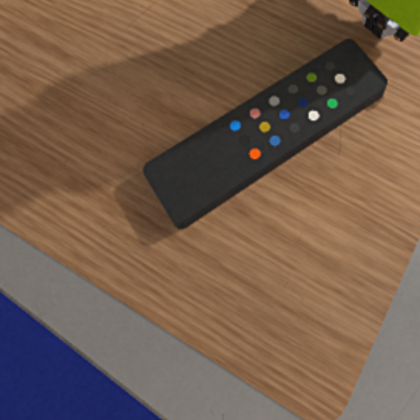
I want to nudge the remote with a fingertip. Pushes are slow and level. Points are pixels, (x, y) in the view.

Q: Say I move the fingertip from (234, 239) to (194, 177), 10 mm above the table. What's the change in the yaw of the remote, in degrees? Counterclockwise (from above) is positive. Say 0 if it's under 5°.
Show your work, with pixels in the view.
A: In the view, it goes mostly up.
The center of mass is at (269, 128).
The push's line passes left of the center of mass.
Pushing up, left of the center of mass, turns it clockwise.
Answer: -21
